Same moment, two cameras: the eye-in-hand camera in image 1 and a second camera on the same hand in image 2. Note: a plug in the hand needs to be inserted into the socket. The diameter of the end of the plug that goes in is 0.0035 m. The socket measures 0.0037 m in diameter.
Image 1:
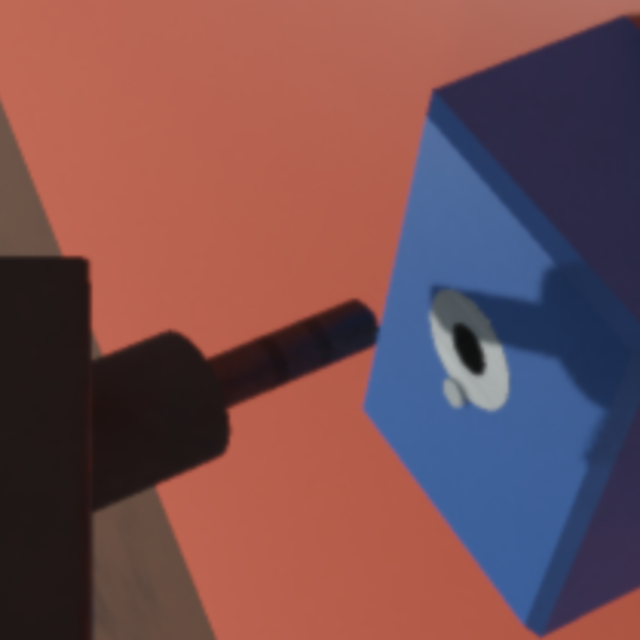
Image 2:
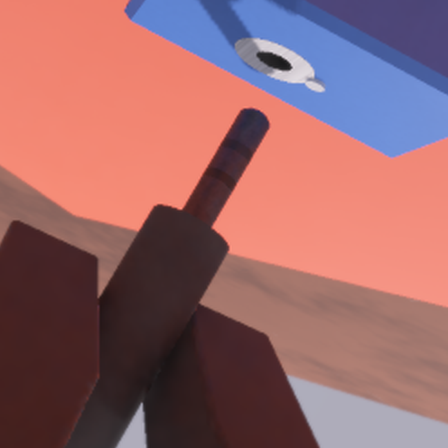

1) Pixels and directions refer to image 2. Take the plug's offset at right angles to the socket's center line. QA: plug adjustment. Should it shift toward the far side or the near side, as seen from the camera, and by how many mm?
Near side, 6.3 mm
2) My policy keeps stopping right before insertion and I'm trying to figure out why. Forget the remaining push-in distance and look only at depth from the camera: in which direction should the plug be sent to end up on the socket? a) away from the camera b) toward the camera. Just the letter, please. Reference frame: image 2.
b
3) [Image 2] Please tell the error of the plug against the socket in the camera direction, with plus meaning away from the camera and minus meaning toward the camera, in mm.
+6.3 mm
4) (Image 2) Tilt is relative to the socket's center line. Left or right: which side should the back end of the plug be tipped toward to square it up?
Right
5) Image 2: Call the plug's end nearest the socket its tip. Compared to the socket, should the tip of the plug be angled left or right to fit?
Left.
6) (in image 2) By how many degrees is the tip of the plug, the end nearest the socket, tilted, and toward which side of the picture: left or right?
6° to the right
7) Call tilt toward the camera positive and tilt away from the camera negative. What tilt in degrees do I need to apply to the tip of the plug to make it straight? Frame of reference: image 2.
+4°
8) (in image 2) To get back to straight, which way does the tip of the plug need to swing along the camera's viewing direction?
Toward the camera
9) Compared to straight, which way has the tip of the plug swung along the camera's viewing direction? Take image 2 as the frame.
Away from the camera
